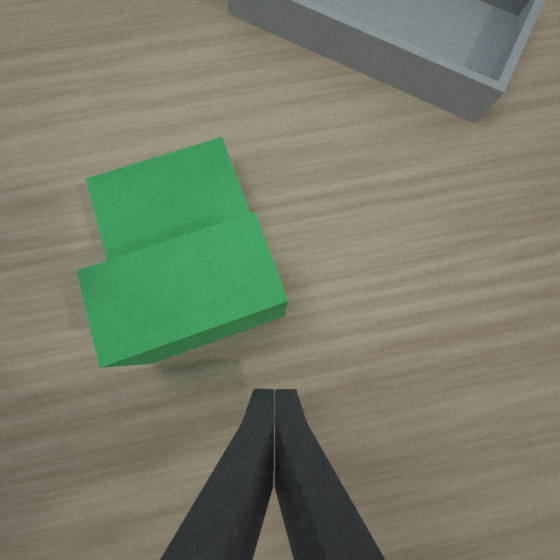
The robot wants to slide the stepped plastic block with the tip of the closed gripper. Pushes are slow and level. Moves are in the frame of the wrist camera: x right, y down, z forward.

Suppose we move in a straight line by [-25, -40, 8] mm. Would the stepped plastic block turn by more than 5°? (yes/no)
no

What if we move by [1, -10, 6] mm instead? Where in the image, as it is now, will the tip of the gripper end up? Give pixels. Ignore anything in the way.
[277, 383]
